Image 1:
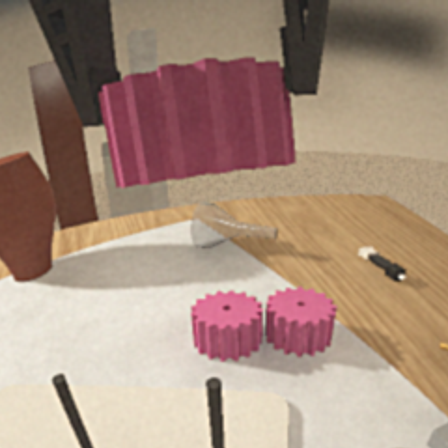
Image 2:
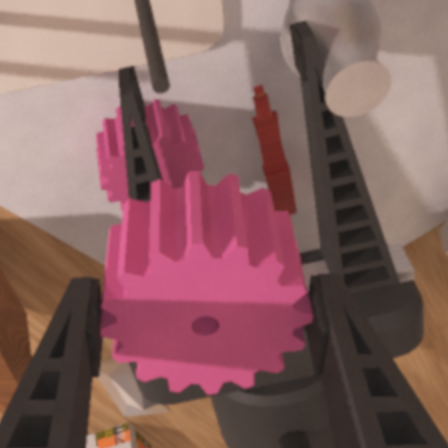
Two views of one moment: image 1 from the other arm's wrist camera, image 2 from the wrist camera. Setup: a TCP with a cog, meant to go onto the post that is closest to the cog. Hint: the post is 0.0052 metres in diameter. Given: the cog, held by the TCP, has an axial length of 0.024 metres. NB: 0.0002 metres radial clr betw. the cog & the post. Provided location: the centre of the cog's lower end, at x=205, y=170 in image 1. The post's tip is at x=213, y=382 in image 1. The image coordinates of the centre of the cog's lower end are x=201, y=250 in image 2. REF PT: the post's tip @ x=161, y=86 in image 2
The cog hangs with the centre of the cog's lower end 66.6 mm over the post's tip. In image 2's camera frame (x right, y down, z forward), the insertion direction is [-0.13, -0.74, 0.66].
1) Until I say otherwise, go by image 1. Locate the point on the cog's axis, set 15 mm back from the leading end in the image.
x=197, y=111

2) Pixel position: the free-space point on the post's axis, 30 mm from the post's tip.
x=208, y=302

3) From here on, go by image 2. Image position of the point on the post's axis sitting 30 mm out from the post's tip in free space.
x=176, y=154

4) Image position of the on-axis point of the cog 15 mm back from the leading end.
x=203, y=295

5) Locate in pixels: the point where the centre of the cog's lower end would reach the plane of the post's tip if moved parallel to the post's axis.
x=162, y=77

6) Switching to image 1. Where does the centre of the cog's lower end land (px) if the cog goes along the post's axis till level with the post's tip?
x=216, y=376

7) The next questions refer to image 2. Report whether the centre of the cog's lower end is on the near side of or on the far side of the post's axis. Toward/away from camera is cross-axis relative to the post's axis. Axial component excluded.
Near side

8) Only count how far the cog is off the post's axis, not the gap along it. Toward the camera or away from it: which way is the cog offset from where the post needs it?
Toward

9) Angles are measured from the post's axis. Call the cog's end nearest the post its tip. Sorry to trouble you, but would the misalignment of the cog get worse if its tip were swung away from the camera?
Yes

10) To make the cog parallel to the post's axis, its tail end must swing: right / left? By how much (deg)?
Right, 6°

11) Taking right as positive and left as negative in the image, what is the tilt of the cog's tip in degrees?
6°
